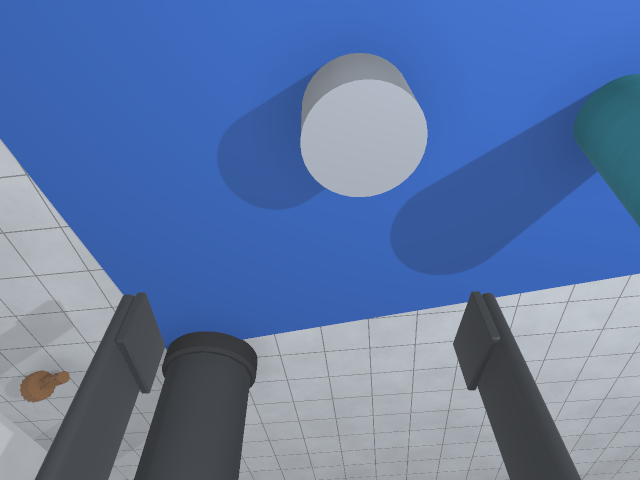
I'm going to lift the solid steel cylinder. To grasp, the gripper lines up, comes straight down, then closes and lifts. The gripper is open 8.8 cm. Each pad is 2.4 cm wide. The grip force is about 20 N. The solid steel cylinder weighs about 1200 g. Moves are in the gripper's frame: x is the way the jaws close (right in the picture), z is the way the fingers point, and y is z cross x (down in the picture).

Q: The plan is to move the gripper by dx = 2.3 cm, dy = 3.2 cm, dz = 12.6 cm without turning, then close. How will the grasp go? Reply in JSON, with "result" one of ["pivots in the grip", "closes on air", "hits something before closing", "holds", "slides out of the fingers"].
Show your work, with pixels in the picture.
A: Open fingertips: [273, 185] and [425, 185]
Their height above the table: 4.2 cm
Way in: clear.
The fingers overlap it by 0.4 cm from their tips.
They meet a corner or a slope.
That's too steep for friction to hold.
Answer: {"result": "slides out of the fingers"}

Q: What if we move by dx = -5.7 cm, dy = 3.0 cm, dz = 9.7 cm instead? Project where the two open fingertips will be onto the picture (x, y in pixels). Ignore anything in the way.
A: [113, 210] and [285, 210]

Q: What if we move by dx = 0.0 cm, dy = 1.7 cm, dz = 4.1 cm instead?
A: [196, 266] and [420, 265]

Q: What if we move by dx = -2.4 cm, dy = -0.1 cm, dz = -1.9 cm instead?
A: [34, 379] and [388, 376]

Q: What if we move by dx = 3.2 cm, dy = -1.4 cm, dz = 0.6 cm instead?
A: [266, 269] and [577, 268]
